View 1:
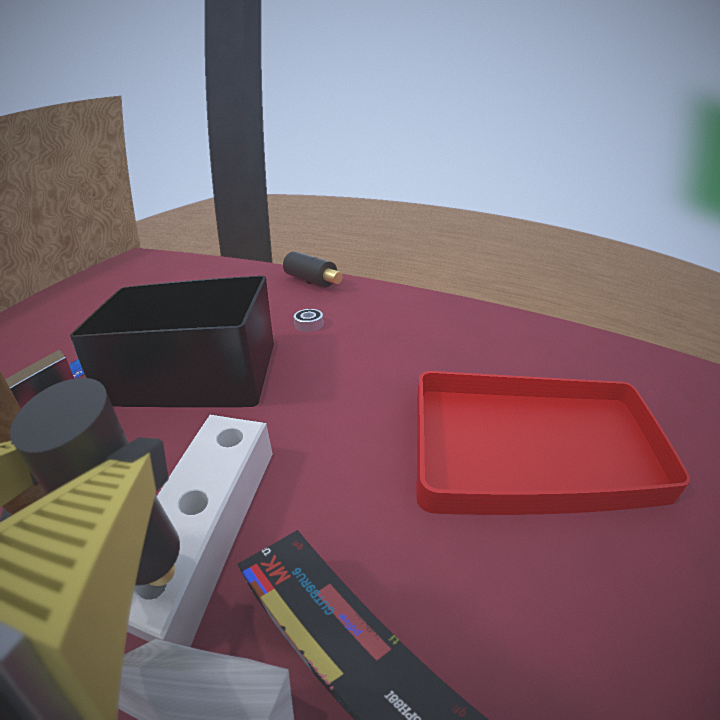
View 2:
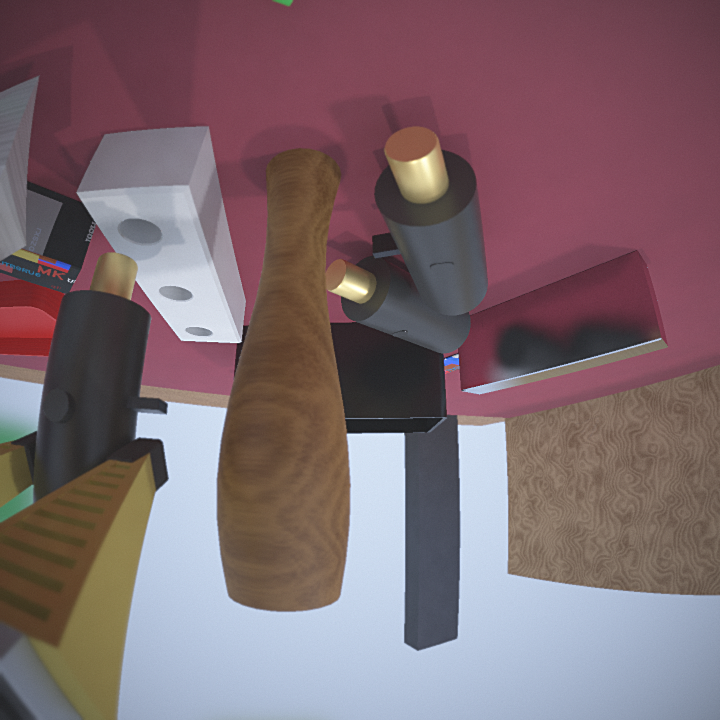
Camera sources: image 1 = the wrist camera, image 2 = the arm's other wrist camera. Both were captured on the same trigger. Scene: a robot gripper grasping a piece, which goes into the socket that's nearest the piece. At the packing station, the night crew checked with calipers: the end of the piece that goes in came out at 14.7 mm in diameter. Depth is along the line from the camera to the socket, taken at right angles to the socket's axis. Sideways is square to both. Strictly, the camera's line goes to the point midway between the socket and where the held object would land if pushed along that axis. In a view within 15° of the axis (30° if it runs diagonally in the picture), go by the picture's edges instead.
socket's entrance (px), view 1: (149, 583)
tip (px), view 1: (159, 571)
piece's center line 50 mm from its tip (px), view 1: (103, 494)
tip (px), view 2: (118, 263)
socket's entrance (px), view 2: (140, 232)
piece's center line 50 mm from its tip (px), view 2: (88, 414)
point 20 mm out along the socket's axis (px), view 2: (125, 286)
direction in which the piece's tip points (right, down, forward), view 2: [0.00, -0.96, 0.29]
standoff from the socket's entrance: 9.2 mm
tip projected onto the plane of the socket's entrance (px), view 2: (125, 239)
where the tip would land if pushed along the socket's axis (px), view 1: (167, 581)

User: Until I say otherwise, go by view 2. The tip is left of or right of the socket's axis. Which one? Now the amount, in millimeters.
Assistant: left, 4.4 mm

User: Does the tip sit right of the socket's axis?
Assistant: no
